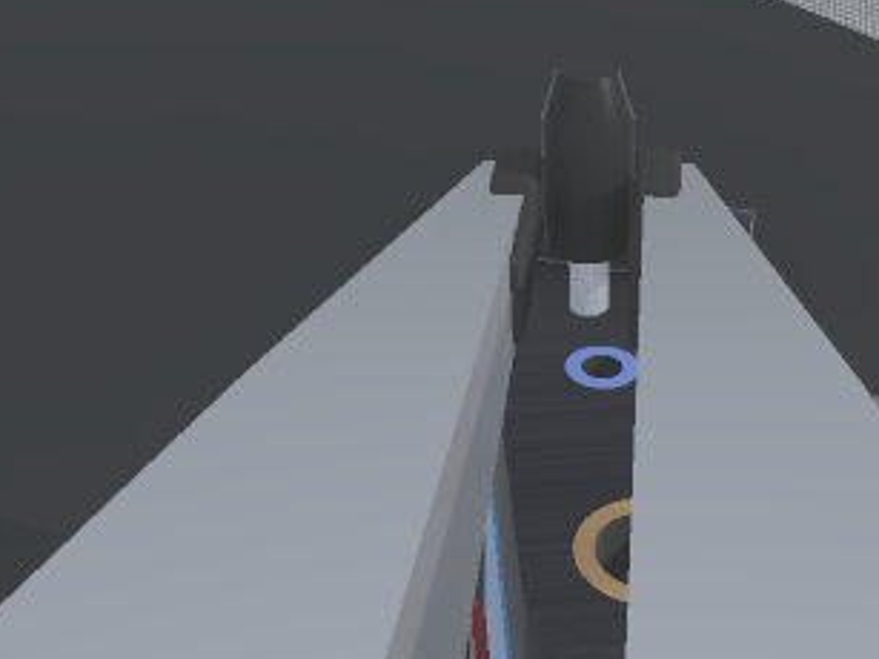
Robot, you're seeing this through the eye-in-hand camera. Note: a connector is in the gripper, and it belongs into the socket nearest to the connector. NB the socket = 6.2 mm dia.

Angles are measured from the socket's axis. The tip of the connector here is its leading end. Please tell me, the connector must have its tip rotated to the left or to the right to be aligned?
To the left.
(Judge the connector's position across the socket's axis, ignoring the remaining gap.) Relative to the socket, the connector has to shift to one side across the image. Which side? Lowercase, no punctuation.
right
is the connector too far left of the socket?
yes
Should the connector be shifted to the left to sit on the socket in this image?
No
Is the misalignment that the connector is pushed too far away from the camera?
No
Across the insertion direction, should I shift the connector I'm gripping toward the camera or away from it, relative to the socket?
I should shift it away from the camera.
